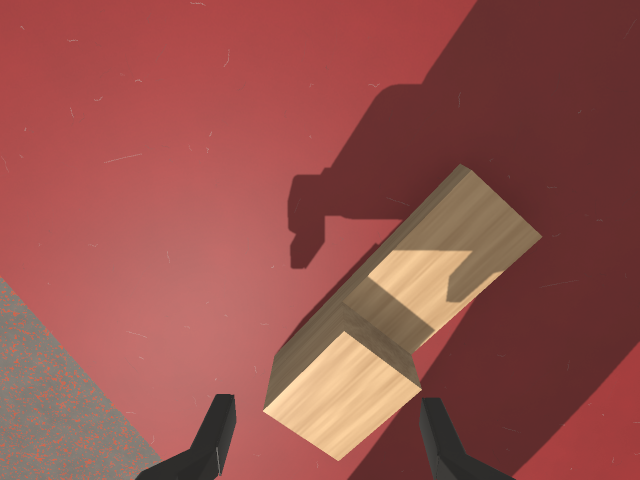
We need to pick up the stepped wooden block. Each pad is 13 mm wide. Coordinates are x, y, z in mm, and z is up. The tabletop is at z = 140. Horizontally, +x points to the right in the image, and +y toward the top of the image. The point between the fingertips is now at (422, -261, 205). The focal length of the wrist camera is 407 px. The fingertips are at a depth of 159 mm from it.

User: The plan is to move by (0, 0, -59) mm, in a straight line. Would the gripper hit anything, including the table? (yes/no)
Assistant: yes

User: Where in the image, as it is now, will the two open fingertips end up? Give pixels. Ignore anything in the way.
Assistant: (259, 326) and (396, 328)

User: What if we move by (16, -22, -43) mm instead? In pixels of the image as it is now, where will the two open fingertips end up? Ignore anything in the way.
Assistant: (288, 381) and (431, 383)

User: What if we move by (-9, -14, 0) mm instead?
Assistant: (215, 435) and (394, 438)

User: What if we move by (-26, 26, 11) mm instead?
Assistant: (148, 369) and (357, 372)

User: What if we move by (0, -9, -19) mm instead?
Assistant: (246, 393) and (409, 396)

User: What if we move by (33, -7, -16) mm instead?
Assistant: (321, 394) and (489, 397)

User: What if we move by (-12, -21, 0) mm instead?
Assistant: (210, 448) and (386, 452)
